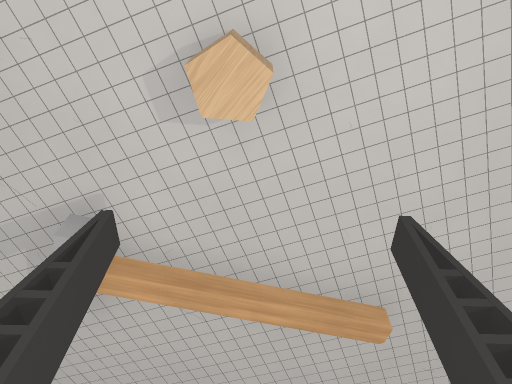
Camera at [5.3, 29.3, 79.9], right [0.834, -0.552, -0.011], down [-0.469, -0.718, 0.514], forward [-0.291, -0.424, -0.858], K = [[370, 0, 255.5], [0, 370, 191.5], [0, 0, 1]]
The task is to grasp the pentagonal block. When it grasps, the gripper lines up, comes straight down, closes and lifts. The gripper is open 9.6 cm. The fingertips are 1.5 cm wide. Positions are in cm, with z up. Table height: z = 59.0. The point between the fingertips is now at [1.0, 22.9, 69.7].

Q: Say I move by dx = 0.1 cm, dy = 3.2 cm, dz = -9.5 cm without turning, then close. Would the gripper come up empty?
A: No.

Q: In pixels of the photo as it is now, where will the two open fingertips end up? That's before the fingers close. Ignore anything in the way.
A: [135, 77] and [317, 80]

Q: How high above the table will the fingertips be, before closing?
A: 1.2 cm
